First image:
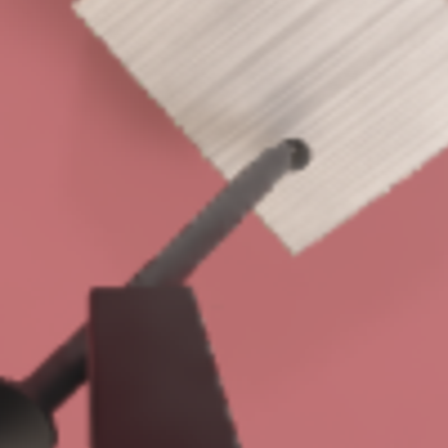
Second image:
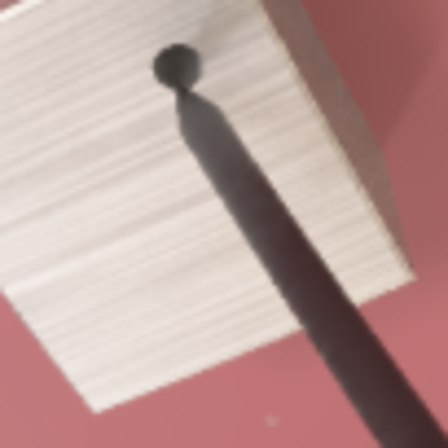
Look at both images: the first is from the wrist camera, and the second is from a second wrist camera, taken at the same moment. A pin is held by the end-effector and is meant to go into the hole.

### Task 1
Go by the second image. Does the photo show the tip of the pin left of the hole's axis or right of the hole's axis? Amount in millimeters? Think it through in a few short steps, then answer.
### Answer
Tip at (176, 84), hole at (178, 67)
Gap along the axis ≈ 0.3 mm
Pushed straight in, it lands at (176, 83)
Its miss has a component of 1.9 px left
Scale that way ≈ 11.19 px/mm
Offset = 1.9 / 11.19 = 0.2 mm
Final answer: Left, 0.2 mm
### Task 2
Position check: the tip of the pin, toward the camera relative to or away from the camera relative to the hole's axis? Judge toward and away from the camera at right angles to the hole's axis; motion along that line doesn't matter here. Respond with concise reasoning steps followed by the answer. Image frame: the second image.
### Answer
The second image: tip at (176, 84), hole at (178, 67)
The first image: tip at (291, 144), hole at (293, 155)
Let g be the gap along the axis, d the offset away from the second image's camera, and s the offset to the right in the second image
s ≈ -0.2 mm
In the second image it looks 1.6 mm out along the axis: 0.47 g + 0.88 d = 1.6
In the first image it looks -1.4 mm out along the axis: 0.41 g - 0.88 d + 0.23 s = -1.4
Solving: g = 0.3 mm, d = 1.7 mm
Final answer: Away
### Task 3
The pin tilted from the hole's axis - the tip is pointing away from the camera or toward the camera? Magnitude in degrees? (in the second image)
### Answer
Toward, 5°
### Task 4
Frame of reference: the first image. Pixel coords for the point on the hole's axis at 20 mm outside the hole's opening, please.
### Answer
(288, 227)
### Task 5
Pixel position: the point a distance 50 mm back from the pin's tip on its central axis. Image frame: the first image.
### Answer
(106, 331)
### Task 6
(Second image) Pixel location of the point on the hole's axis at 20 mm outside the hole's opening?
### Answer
(181, 189)
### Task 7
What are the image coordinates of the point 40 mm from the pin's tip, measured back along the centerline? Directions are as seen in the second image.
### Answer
(373, 383)
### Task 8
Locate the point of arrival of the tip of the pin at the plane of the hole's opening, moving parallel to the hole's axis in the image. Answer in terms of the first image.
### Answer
(291, 143)
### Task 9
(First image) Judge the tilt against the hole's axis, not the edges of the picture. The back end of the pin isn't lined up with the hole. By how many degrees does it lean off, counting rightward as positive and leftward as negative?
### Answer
-19°
